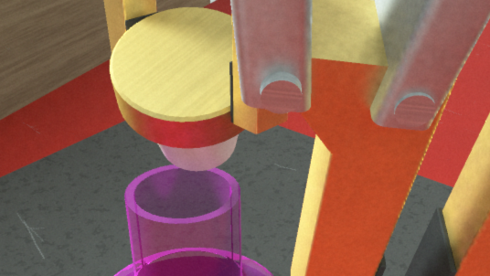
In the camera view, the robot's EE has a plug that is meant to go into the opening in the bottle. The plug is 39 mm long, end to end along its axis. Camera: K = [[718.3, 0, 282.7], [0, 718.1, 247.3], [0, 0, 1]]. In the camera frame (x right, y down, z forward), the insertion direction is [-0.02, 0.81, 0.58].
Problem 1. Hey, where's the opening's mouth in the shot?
(183,191)

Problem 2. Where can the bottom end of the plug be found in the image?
(198,140)

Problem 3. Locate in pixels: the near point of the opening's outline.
(184,218)

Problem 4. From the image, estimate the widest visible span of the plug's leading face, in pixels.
75 px

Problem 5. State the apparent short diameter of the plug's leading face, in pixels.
59 px

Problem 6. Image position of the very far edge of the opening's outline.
(182,168)

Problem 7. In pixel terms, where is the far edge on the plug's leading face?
(195,112)

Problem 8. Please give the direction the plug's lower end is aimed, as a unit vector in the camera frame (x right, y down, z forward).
[-0.02, 0.50, 0.87]

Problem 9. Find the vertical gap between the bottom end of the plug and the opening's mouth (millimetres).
17.0 mm

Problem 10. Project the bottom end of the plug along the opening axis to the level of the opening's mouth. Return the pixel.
(200,182)

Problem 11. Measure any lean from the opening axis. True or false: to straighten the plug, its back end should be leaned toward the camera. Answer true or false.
false

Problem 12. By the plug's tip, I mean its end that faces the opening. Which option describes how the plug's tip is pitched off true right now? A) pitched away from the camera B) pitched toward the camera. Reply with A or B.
A

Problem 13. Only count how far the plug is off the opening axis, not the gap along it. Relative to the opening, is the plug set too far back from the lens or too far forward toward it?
Too far back from the lens, 5.8 mm.

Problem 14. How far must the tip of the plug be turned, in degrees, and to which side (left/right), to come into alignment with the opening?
3 degrees, left

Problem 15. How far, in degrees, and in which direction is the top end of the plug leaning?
3° to the left
